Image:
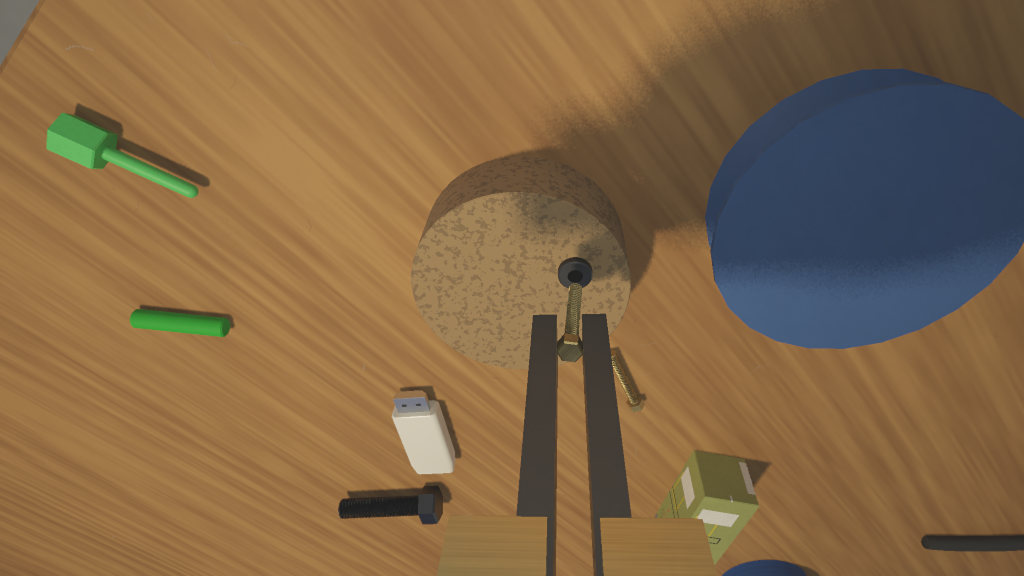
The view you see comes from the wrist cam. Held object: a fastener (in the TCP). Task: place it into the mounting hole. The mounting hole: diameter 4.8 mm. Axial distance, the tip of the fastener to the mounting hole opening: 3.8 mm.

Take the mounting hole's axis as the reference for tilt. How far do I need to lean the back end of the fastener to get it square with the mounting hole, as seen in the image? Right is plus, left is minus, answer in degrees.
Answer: 4°
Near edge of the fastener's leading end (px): [575, 282]
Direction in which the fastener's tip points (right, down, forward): [0.13, -0.50, 0.86]
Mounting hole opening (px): [575, 276]
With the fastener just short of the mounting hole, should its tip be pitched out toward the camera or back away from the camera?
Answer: Out toward the camera
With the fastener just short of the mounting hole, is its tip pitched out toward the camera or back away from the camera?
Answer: Back away from the camera
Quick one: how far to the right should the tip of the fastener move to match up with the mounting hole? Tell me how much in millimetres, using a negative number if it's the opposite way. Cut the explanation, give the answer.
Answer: 0.0
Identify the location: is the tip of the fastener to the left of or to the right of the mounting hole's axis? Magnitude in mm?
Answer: 0.0 mm
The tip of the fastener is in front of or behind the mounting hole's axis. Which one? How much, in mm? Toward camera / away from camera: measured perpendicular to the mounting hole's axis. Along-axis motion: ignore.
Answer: Behind, 1.7 mm
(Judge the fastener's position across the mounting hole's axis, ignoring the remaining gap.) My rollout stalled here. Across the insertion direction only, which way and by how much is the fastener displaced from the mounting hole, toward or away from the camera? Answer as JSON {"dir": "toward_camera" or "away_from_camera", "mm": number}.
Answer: {"dir": "away_from_camera", "mm": 1.7}
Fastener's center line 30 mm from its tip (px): [570, 346]
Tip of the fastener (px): [575, 288]
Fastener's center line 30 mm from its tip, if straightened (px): [578, 356]
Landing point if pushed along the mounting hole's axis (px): [575, 280]
